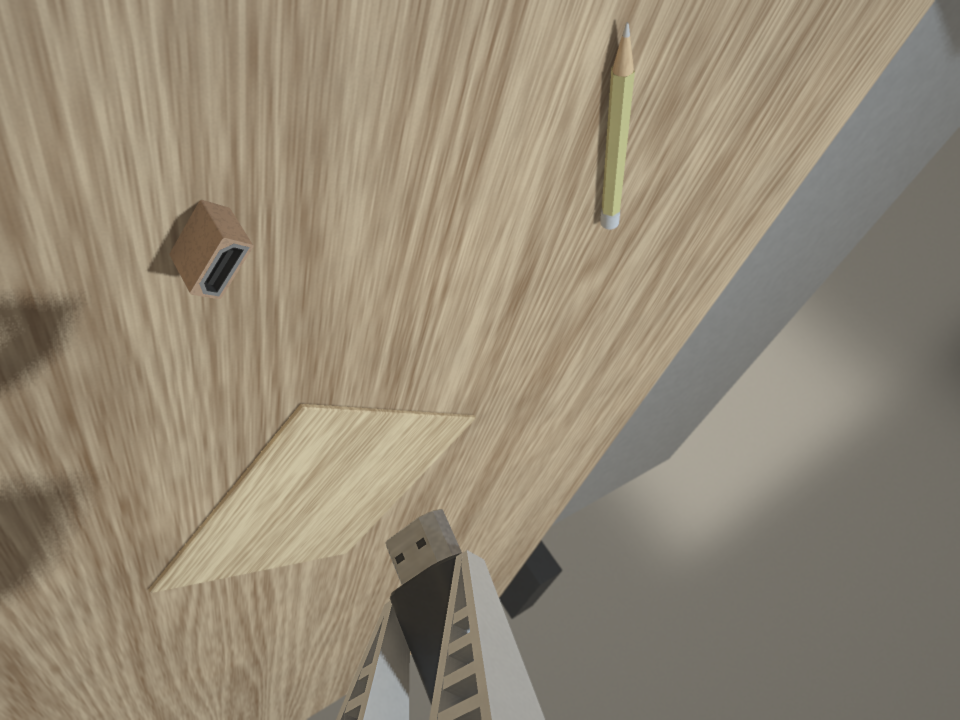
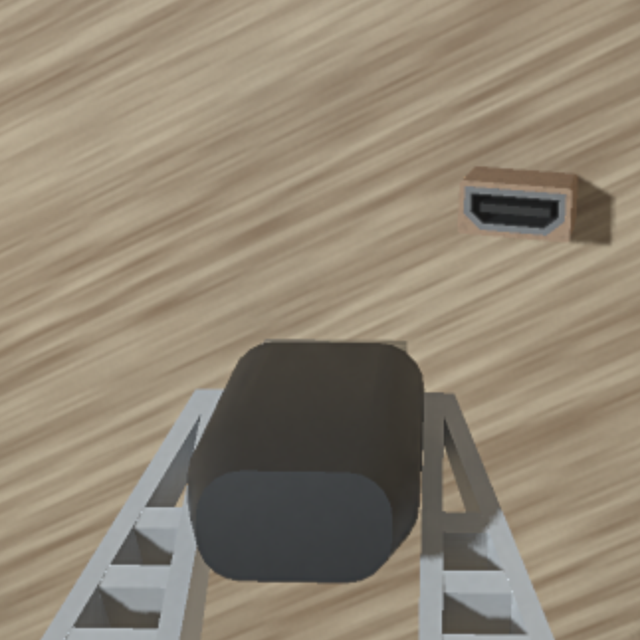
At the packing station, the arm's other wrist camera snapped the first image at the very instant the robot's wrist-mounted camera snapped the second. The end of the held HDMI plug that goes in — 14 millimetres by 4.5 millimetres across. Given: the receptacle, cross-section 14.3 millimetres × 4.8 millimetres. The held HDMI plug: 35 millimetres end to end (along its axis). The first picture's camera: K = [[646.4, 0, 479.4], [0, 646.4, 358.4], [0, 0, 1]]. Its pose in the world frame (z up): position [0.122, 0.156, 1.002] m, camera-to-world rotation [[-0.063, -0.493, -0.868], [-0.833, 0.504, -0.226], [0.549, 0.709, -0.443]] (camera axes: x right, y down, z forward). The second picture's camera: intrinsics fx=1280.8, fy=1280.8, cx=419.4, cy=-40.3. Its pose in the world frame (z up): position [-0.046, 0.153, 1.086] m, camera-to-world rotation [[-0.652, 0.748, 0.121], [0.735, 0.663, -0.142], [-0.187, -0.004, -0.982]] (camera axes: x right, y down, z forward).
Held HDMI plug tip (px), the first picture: [409, 527]
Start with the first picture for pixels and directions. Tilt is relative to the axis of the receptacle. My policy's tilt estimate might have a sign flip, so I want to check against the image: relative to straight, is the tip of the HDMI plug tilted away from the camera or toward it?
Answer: The tip is tilted toward the camera.
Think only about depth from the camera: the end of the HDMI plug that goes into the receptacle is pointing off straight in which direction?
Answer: Toward the camera
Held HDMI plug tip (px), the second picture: [336, 361]
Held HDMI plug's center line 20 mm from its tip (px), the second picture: [315, 443]
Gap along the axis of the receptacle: 83 mm
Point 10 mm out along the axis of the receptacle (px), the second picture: [506, 223]
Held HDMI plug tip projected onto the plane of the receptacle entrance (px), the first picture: [238, 244]
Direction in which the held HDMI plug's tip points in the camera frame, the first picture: [-0.43, -0.81, 0.39]
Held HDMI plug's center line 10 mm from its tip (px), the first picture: [431, 578]
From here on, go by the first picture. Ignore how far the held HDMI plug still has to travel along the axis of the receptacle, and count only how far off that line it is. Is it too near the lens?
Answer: Yes
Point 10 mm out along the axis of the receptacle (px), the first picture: [237, 296]
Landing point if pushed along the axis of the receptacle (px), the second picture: [464, 205]
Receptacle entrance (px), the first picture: [221, 269]
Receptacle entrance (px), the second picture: [514, 211]
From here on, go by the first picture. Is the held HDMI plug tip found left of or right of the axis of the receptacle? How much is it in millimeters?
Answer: 6 mm right
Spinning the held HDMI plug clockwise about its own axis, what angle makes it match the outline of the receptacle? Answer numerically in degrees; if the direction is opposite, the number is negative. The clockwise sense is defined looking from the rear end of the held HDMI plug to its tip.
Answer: 2
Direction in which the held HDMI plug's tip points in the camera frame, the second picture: [0.02, -0.02, 1.00]
